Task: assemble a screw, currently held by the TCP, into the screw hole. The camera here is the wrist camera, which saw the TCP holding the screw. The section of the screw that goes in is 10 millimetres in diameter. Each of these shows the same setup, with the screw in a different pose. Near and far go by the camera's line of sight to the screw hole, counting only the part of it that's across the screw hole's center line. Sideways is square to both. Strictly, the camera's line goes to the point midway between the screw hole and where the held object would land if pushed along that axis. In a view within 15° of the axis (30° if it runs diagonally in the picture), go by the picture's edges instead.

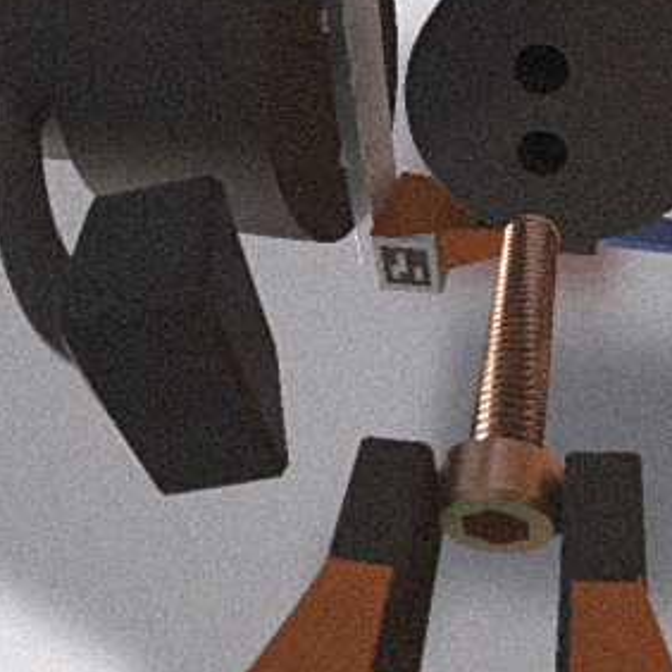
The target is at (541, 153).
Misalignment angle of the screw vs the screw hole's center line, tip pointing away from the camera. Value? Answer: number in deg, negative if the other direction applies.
0
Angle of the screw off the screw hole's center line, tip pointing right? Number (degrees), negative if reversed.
0

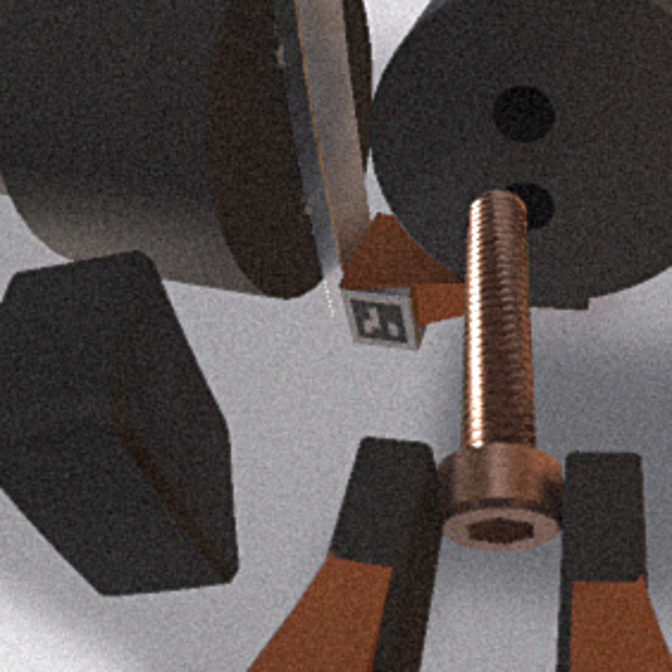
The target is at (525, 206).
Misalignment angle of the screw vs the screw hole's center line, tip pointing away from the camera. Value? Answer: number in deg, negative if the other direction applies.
-5
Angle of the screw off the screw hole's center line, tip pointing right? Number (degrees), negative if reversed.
-7

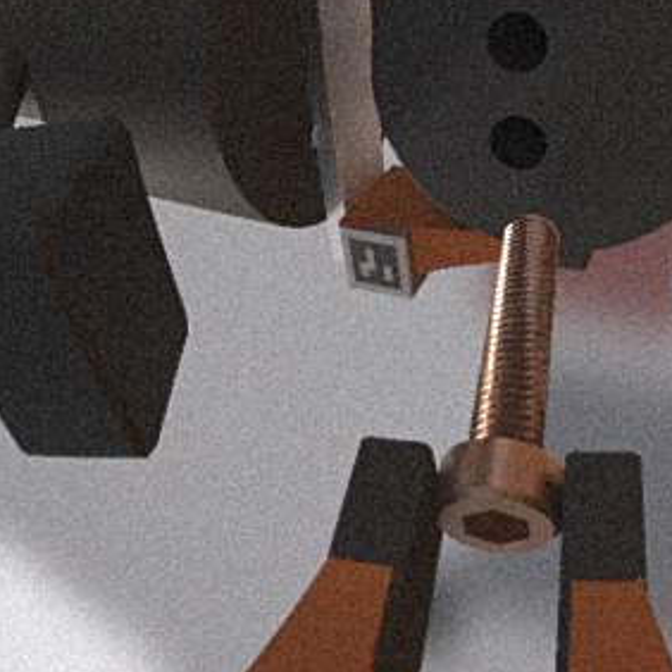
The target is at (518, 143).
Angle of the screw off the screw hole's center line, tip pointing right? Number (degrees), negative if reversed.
-9

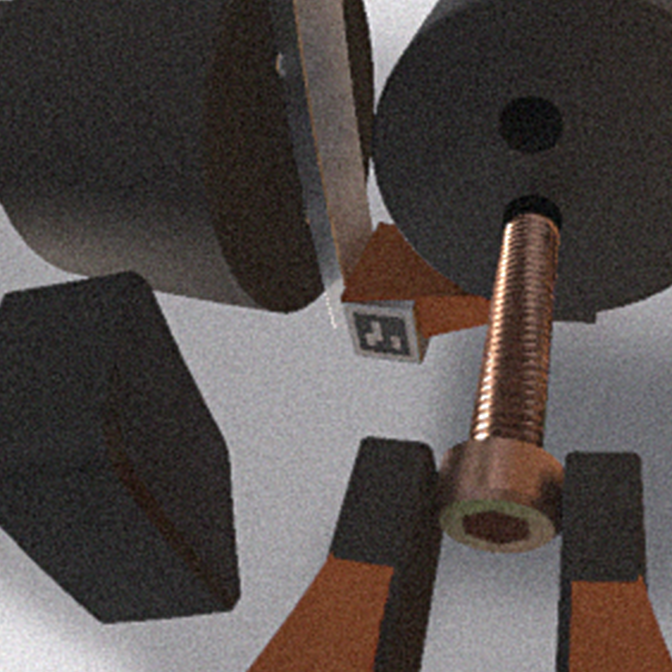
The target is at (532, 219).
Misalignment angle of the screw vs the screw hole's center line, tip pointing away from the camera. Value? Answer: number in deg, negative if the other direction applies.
0
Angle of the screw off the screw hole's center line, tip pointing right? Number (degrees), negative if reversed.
0

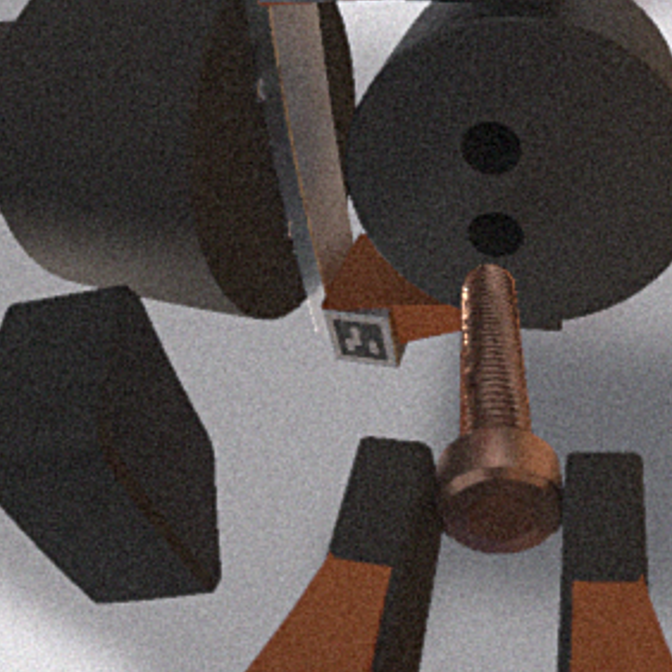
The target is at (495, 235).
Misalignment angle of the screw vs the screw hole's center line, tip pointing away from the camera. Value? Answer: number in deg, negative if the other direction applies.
+14
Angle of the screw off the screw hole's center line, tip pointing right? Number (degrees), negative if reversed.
-6

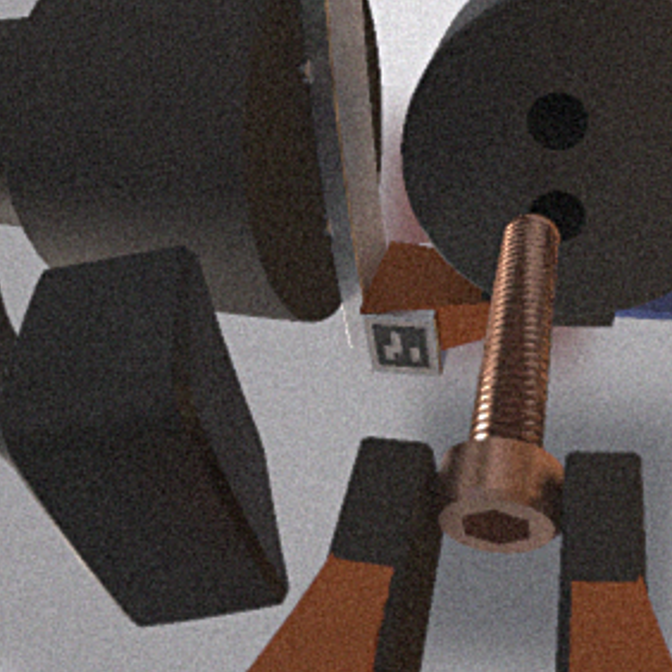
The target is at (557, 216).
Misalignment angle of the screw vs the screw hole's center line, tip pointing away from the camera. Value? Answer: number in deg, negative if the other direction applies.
-6
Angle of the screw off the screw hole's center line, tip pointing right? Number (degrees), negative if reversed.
+3

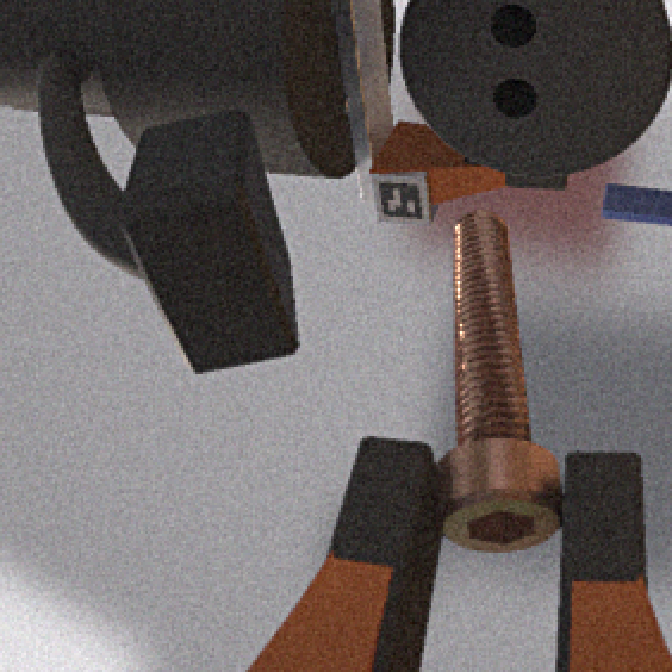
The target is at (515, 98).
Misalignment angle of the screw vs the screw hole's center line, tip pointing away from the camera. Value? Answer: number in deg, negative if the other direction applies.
+3
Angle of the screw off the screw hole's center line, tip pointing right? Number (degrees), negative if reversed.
-9

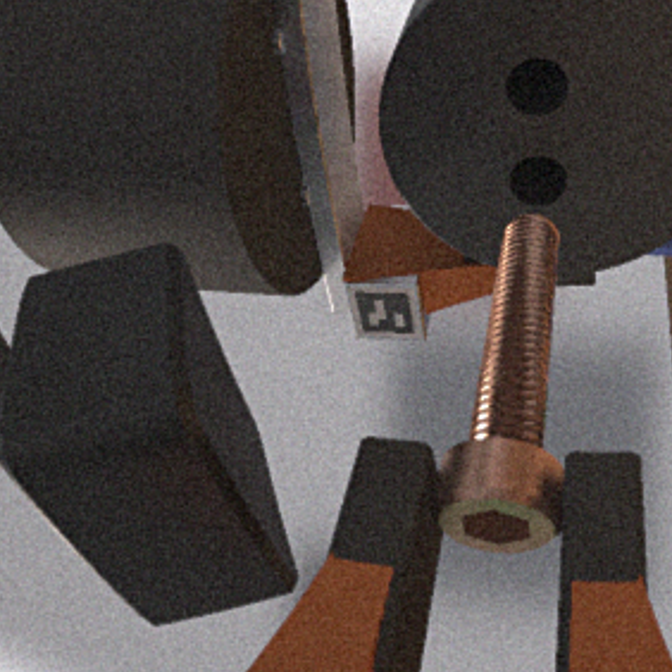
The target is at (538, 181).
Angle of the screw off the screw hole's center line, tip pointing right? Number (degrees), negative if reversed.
+7
